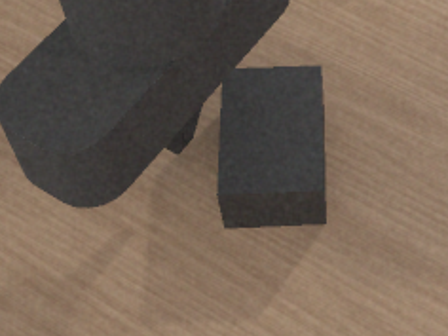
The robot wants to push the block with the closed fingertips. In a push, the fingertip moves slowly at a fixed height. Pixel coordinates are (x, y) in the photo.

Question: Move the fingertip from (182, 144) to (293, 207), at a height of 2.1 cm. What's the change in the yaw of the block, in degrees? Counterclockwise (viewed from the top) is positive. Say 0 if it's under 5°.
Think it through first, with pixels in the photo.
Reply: In the photo, it goes mostly right.
The center of mass is at (273, 145). Projected to the push's height, it's at (272, 135).
The push's line passes below the center of mass.
Pushing right, below the center of mass, turns it counterclockwise.
Answer: 42
